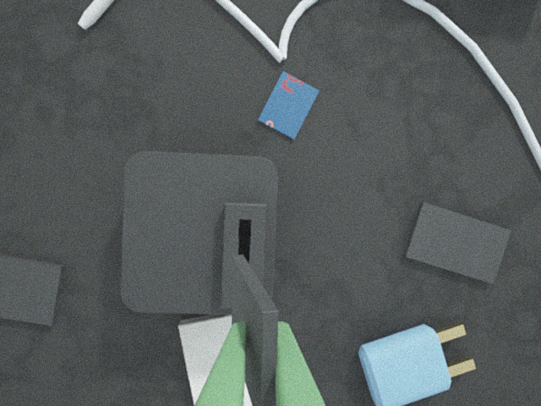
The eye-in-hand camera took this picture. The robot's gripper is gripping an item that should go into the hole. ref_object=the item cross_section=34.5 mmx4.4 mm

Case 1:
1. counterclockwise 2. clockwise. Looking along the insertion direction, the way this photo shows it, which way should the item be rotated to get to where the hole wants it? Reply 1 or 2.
2
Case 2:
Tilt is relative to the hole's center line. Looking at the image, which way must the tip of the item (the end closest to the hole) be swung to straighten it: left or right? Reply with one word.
right
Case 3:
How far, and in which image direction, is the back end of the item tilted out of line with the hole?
10° to the right
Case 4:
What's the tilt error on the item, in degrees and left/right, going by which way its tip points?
10° left
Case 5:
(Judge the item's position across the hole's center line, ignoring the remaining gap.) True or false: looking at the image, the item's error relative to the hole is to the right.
False
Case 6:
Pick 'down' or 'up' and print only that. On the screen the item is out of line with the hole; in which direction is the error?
down
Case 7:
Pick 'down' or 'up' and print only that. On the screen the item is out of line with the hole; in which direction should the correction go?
up
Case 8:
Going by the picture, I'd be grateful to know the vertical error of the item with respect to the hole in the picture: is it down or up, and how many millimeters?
Down, 11 mm
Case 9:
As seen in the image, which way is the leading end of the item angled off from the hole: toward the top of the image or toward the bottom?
top
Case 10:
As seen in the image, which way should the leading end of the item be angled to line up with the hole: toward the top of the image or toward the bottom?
bottom
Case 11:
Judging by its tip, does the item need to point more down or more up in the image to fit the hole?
down
